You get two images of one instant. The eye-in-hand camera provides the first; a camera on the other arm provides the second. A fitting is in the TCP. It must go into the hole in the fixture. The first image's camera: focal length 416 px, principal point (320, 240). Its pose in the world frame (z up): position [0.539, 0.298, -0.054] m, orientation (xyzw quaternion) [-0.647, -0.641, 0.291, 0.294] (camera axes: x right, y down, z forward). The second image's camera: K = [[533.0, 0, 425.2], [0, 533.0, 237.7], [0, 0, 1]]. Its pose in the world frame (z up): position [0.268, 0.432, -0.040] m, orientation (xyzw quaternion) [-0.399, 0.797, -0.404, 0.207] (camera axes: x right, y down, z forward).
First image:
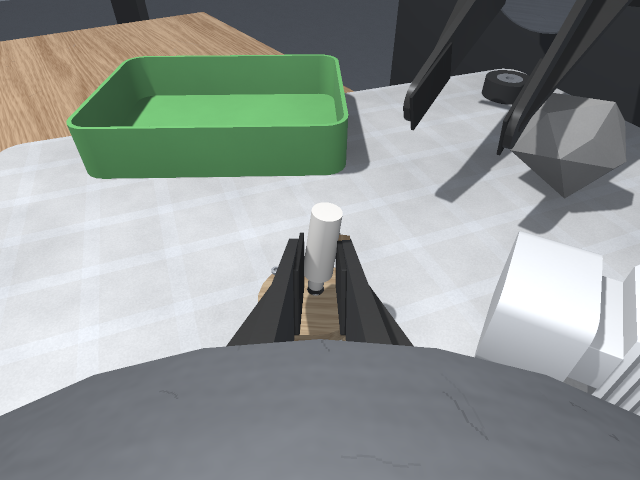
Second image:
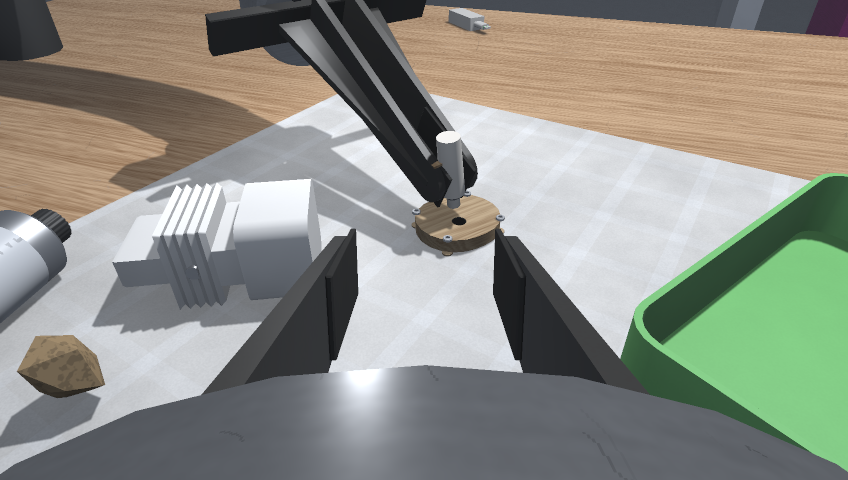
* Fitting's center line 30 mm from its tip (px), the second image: (449, 149)
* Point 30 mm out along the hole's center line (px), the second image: (461, 164)
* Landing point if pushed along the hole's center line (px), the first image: (315, 296)
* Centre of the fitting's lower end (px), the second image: (453, 205)
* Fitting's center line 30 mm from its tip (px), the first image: (325, 225)
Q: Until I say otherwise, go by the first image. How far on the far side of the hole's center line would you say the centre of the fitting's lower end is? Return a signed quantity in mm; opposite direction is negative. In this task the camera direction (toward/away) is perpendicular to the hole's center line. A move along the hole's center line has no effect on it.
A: -4
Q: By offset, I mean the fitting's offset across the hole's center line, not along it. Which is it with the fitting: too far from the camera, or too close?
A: Too close to the camera, 4 mm.
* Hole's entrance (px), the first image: (315, 289)
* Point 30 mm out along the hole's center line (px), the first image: (315, 232)
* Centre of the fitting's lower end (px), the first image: (315, 285)
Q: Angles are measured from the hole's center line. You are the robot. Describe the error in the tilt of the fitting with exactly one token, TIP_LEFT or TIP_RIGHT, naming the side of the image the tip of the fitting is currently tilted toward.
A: TIP_LEFT
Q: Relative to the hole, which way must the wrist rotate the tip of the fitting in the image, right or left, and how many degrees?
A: Right, 6.5 degrees
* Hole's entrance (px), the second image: (459, 221)
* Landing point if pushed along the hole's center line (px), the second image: (453, 217)
